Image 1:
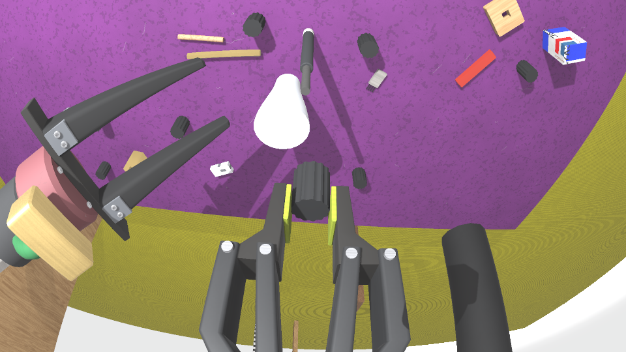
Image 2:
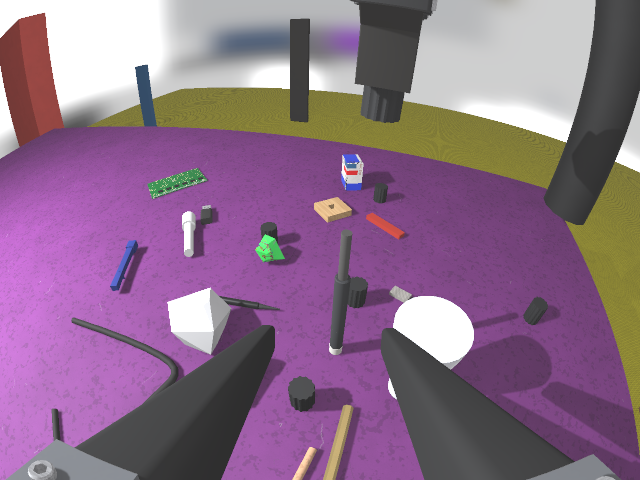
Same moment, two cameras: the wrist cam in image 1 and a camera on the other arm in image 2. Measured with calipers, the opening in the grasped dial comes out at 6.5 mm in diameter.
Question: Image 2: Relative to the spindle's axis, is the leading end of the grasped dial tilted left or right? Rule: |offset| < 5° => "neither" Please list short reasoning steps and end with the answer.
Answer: Leading end at (380, 116)
10 mm back along its center line: (383, 95)
If it were straight, that would be at (382, 95)
The difference has a component of 1.2 px right
At about 2.24 px/mm, that's 1.2 / 2.24 = 0.5 mm
Its back end leans asin(0.5 / 10) = 3° that way, so its leading end points left
Answer: neither
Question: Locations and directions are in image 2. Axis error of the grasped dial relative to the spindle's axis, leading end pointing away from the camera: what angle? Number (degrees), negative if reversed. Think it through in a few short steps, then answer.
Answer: If it were straight, the grasped dial would be seen about 76° from end-on
It's seen about 74° from end-on
Its back end leans 76 - 74 = 2° toward the camera, so its leading end points away from the camera
Answer: 2
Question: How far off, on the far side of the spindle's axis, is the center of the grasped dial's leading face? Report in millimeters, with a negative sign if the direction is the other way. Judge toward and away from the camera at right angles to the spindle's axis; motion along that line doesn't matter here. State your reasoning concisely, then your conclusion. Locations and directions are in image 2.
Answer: Image 2: leading end at (380, 116), spindle at (346, 232)
Image 1: leading end at (312, 173), spindle at (305, 91)
Let g be the gap along the axis, d the offset away from image 2's camera, and s the offset to the right in image 2
s ≈ 10.8 mm
In image 2 it looks 54.6 mm out along the axis: 0.81 g + 0.59 d - 0.02 s = 54.6
In image 1 it looks 5.4 mm across the axis (right is positive): 0.99 d + 0.13 s = 5.4
Solving: g = 64.7 mm, d = 4.0 mm
Answer: 4.0
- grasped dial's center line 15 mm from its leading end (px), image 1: (310, 196)
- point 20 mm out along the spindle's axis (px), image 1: (304, 107)
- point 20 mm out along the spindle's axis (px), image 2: (349, 201)
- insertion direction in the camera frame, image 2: [-0.03, 0.79, 0.61]
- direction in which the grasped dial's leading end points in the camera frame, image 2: [-0.08, 0.77, 0.64]
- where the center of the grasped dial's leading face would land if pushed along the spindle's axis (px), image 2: (366, 230)
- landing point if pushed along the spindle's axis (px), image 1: (312, 104)
